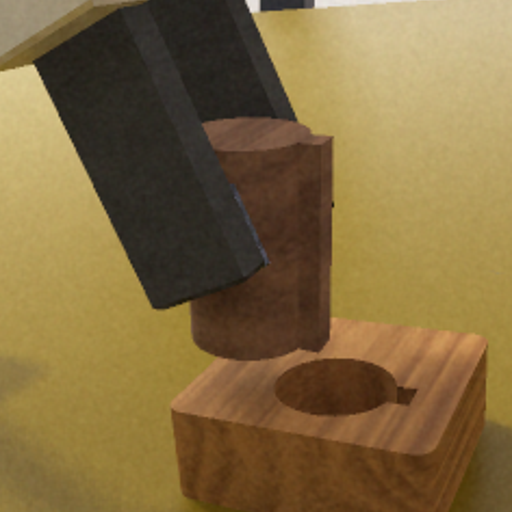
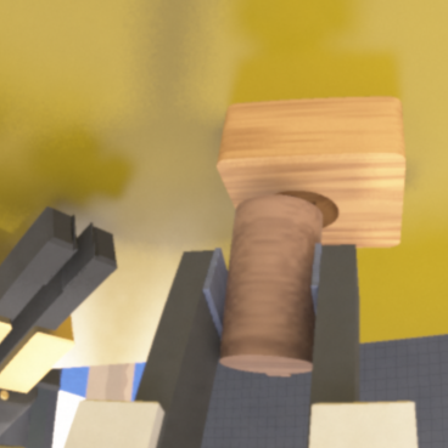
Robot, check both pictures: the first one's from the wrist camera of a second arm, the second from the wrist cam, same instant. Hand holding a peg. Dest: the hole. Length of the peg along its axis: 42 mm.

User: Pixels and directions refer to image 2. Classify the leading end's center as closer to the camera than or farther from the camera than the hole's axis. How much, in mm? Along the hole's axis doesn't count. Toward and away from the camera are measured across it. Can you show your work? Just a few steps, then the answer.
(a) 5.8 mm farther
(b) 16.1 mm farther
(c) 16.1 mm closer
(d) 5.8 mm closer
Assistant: Image 2: leading end at [278, 216], hole at [299, 212]
Image 1: leading end at [250, 331], hole at [334, 385]
Let g be the gap along the axis, d the offset away from image 2's camera, and s the offset to the right in image 2
s ≈ -6.0 mm
In image 2 it looks 1.4 mm out along the axis: 0.86 g + 0.51 d + 0.01 s = 1.4
In image 1 it looks -16.9 mm across the axis (right is positive): 0.85 d + 0.53 s = -16.9
Solving: g = 11.3 mm, d = -16.1 mm
Answer: c
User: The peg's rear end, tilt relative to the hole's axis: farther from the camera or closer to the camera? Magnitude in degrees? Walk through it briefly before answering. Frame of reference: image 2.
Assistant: Leading end at [278, 216]
30 mm back along its center line: [270, 319]
If it were straight, that would be at [271, 317]
The difference has a component of 2.6 px farther from the camera
At about 1.29 px/mm, that's 2.6 / 1.29 = 2.0 mm
Its rear end leans asin(2.0 / 30) = 4° that way, so its leading end points closer to the camera
Answer: farther, 4°
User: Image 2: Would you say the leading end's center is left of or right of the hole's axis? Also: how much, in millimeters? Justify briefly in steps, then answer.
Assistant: Leading end at [278, 216], hole at [299, 212]
Gap along the axis ≈ 11.4 mm
Pushed straight in, it lands at [281, 182]
Its miss has a component of 19.8 px left
Scale that way ≈ 3.3 px/mm
Offset = 19.8 / 3.3 = 6.0 mm
Answer: left, 6.0 mm
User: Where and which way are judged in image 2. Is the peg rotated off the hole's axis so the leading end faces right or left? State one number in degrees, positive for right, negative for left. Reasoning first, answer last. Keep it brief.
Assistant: Leading end at [278, 216]
30 mm back along its center line: [270, 319]
If it were straight, that would be at [271, 317]
The difference has a component of 1.2 px left
At about 3.87 px/mm, that's 1.2 / 3.87 = 0.3 mm
Its rear end leans asin(0.3 / 30) = 1° that way, so its leading end points right
Answer: +1
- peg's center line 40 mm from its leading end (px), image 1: [245, 143]
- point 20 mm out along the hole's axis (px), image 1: [331, 296]
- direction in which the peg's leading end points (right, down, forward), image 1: [0.03, 0.90, 0.43]
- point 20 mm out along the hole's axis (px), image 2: [296, 269]
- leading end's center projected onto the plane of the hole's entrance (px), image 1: [254, 380]
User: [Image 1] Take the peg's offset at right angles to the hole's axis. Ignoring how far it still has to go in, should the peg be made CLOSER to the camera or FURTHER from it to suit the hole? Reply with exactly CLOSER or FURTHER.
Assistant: CLOSER
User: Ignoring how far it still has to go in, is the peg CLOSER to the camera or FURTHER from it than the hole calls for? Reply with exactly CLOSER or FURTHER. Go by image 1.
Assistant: FURTHER
